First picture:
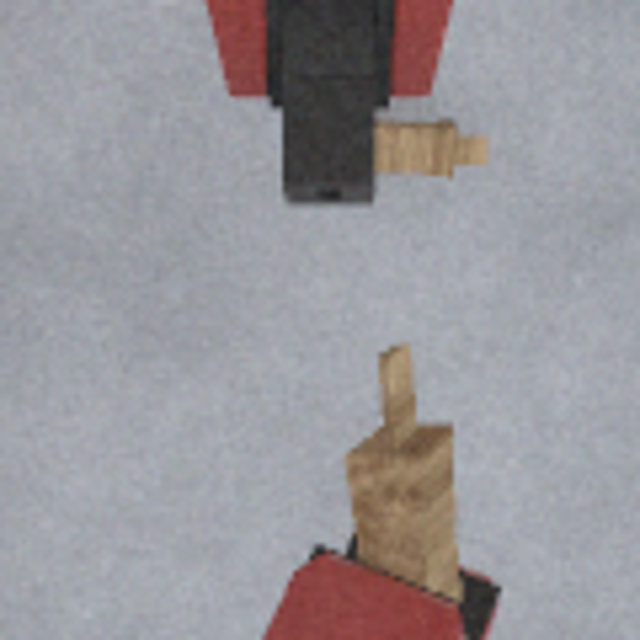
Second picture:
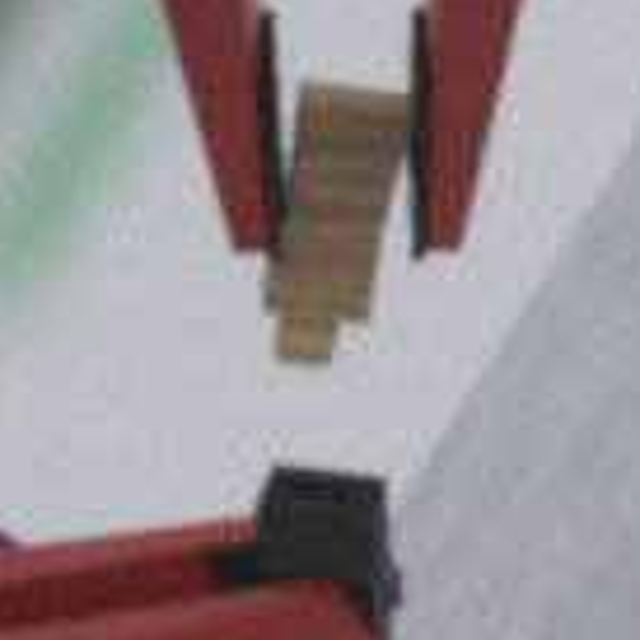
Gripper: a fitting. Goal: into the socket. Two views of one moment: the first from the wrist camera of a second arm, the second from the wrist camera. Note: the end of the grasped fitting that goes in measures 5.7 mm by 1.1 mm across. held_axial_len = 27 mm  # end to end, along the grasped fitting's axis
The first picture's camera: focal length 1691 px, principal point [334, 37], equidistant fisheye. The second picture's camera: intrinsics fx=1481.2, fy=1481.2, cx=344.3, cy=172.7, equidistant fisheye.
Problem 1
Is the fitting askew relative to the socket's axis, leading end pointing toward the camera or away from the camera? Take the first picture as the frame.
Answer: toward

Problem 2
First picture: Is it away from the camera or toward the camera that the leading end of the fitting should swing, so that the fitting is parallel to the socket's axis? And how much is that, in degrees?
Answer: 12.3° away

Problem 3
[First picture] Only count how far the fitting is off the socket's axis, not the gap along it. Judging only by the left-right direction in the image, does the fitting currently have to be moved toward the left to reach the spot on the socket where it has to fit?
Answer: Yes

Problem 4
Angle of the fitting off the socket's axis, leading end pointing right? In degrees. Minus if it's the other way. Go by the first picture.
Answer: -4.8

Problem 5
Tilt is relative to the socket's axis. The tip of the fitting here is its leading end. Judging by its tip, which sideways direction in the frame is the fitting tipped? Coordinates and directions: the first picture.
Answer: Left

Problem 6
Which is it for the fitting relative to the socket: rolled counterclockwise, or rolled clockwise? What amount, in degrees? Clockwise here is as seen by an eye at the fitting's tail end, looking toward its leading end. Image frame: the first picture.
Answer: 18.7° counterclockwise

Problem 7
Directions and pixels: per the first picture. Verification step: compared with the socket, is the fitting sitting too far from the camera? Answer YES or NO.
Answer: NO
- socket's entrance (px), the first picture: [329, 194]
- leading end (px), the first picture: [392, 350]
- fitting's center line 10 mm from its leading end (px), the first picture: [404, 488]
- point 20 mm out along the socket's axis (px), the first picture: [329, 472]
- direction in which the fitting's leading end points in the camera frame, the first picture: [-0.09, -1.00, 0.02]
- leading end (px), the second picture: [301, 362]
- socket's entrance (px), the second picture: [321, 491]
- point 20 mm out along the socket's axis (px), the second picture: [309, 313]
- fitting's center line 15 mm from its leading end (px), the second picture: [331, 220]
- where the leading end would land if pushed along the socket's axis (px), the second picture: [308, 459]
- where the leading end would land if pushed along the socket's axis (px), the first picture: [392, 189]
